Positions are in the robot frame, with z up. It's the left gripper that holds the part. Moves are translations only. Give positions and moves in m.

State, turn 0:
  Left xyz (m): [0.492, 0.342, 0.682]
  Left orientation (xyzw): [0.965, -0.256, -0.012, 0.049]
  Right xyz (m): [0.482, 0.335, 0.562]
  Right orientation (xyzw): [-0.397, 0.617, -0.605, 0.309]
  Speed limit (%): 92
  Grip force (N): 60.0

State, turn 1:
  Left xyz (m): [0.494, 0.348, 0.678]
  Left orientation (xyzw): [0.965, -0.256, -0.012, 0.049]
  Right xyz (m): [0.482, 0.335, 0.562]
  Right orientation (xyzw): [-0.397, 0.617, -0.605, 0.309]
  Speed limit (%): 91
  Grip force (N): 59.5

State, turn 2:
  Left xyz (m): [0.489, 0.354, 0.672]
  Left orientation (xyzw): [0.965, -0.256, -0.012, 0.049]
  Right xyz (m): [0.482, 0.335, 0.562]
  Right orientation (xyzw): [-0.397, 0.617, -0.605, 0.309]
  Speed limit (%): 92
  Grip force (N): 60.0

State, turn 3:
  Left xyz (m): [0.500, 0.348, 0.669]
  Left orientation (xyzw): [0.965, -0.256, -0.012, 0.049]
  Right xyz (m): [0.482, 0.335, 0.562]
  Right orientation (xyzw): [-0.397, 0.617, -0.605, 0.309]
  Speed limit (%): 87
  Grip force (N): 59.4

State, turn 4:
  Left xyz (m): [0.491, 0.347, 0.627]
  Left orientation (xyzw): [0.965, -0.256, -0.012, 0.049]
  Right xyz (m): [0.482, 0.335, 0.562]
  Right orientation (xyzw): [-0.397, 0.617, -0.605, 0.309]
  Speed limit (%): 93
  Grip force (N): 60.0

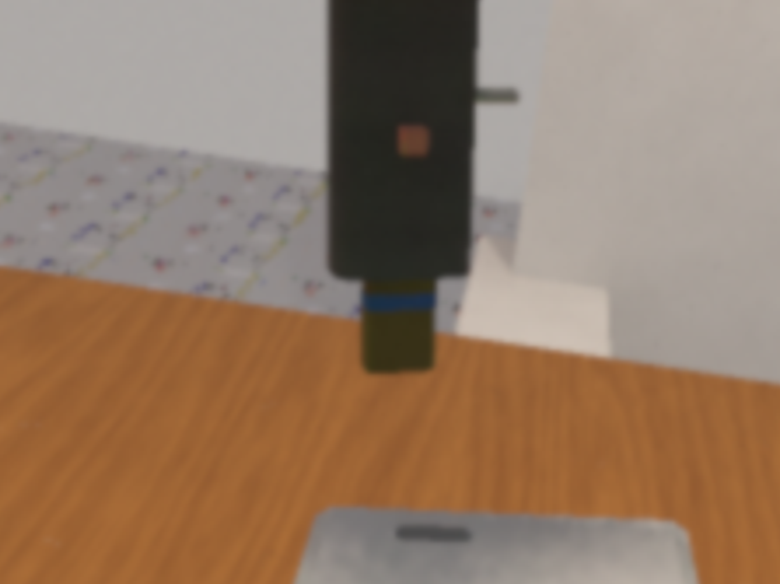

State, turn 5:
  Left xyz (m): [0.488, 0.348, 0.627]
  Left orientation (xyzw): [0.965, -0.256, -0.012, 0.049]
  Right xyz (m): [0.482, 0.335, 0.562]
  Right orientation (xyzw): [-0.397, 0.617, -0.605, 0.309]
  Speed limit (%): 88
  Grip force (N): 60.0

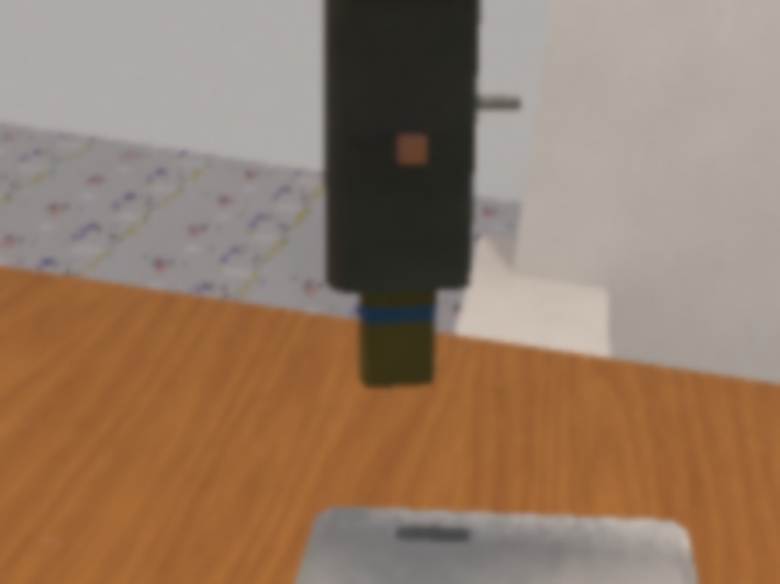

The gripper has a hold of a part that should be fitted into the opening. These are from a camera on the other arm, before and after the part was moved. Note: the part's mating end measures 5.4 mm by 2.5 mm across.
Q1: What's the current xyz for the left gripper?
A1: [0.488, 0.348, 0.627]

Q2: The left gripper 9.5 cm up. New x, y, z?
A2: [0.488, 0.348, 0.722]

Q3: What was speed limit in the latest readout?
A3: 88%
